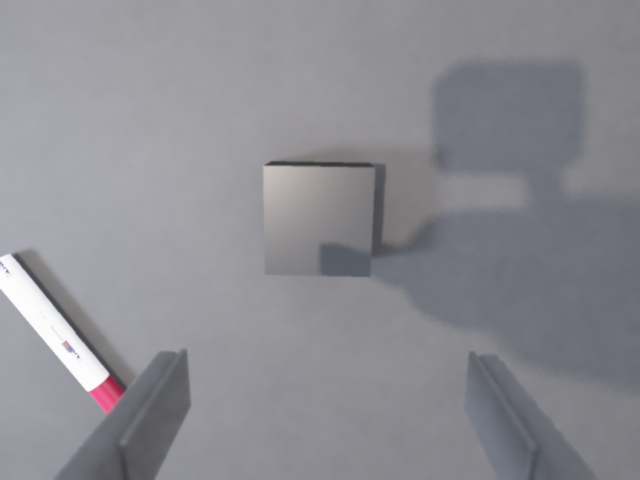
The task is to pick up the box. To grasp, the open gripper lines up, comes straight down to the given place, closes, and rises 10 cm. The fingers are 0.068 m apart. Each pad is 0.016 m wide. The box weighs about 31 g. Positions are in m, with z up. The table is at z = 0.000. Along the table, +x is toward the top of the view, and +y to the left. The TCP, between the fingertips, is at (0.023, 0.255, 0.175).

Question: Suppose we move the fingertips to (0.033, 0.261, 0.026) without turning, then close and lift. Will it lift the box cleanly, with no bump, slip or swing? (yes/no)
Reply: yes

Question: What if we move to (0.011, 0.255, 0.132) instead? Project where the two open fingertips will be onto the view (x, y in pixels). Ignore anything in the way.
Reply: (229, 341) and (426, 343)

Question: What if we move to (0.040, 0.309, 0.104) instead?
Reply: (105, 239) and (277, 240)

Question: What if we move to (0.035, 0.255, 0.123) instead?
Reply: (231, 268) and (424, 269)

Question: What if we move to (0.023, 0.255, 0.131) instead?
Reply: (228, 309) and (427, 311)
